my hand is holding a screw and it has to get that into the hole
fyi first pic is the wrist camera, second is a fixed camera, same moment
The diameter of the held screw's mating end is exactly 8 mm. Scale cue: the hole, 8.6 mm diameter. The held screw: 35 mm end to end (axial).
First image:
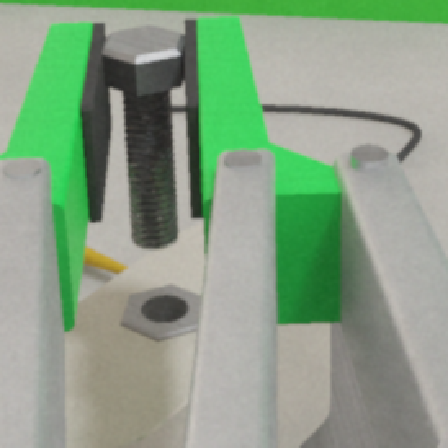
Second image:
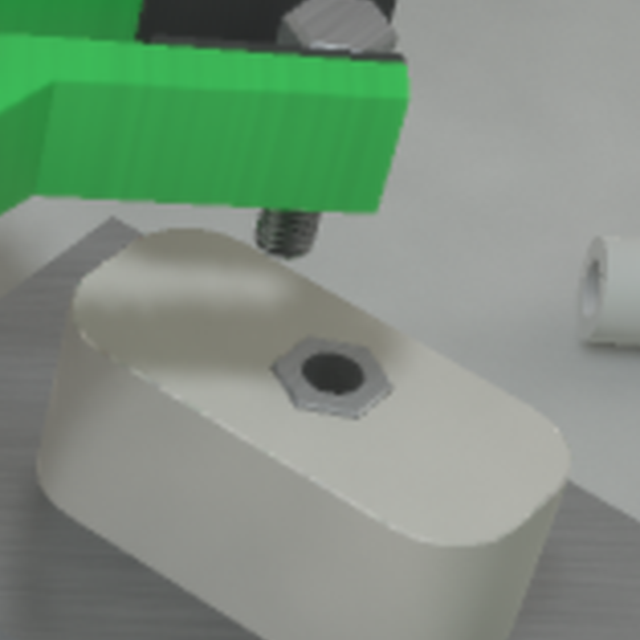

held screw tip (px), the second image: (283, 242)
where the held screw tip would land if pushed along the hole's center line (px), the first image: (161, 347)
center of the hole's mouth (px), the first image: (164, 308)
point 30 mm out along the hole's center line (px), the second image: (383, 201)
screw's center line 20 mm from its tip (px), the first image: (148, 129)
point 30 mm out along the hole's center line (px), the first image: (156, 160)
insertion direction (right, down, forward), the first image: [0.05, 0.92, 0.40]
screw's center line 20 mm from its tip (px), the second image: (315, 120)
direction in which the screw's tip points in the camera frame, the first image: [0.05, 0.92, 0.40]
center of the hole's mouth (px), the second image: (333, 373)
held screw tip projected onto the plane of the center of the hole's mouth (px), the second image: (250, 364)
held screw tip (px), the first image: (155, 238)
